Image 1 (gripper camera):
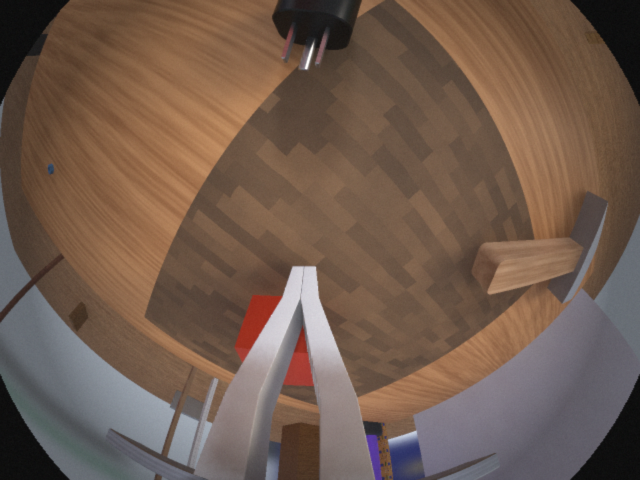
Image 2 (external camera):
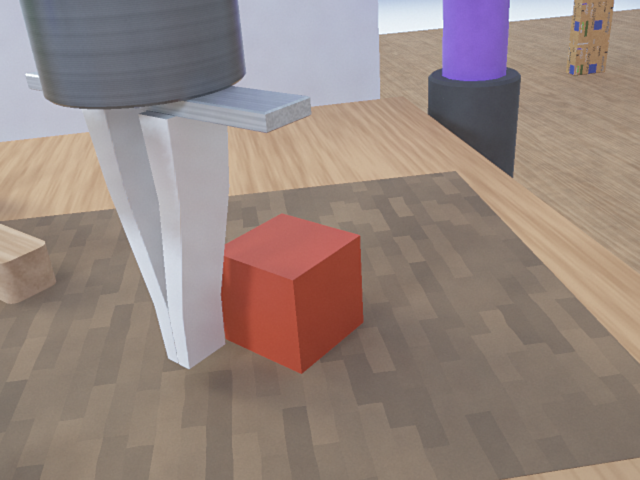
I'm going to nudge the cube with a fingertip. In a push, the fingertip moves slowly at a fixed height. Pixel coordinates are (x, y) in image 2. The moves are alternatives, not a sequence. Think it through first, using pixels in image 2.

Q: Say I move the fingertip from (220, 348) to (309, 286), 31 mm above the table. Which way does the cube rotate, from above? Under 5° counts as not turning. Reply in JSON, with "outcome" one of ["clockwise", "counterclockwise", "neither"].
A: Center of mass: (291, 288)
Looking along the push, its line passes 16 mm right of the center of mass.
Pushing on the right turns it counterclockwise.
Answer: {"outcome": "counterclockwise"}

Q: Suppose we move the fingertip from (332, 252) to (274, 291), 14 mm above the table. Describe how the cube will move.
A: Center of mass: (291, 288)
Looking along the push, its line passes 14 mm right of the center of mass.
Pushing on the right turns it counterclockwise.
Answer: It slides, and turns counterclockwise by about 15° (seen from above).

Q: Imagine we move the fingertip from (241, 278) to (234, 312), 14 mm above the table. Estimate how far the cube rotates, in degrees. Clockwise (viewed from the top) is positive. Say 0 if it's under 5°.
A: Center of mass: (291, 288)
Looking along the push, its line passes 25 mm right of the center of mass.
Pushing on the right turns it counterclockwise.
Answer: -21
